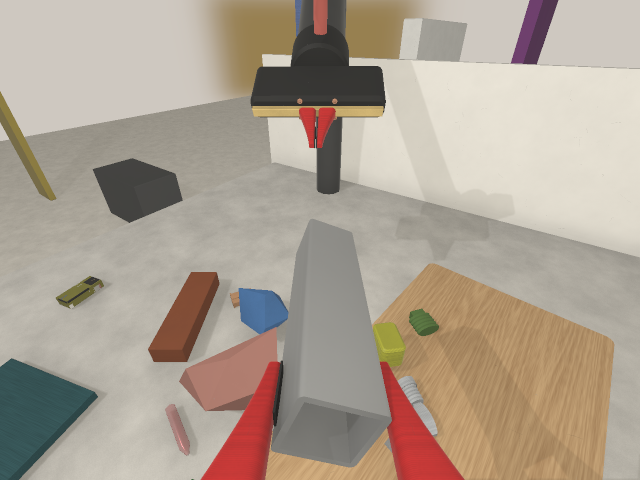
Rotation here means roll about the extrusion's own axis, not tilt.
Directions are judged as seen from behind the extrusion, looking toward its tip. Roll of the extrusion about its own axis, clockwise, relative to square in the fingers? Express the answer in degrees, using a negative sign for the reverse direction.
20.9
